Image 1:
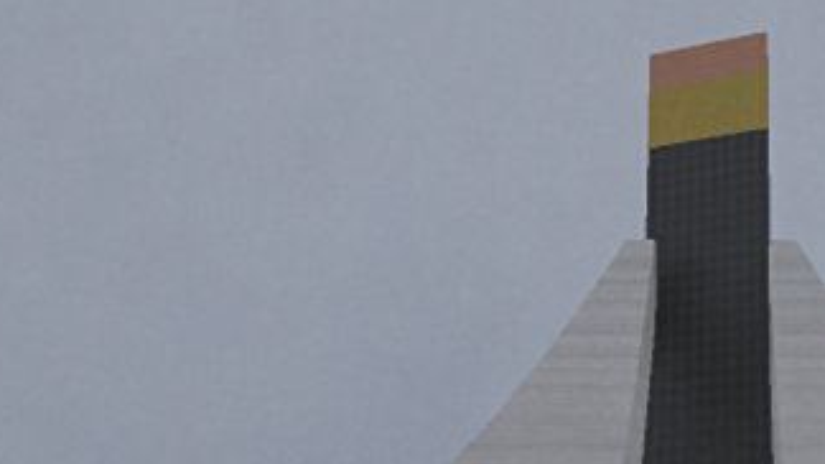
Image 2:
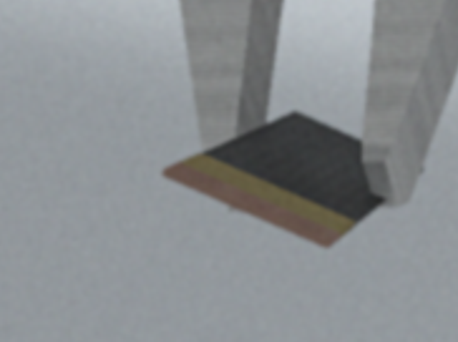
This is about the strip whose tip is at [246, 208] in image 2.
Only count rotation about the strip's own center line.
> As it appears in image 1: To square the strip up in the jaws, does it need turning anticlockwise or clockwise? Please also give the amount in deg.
26 deg clockwise
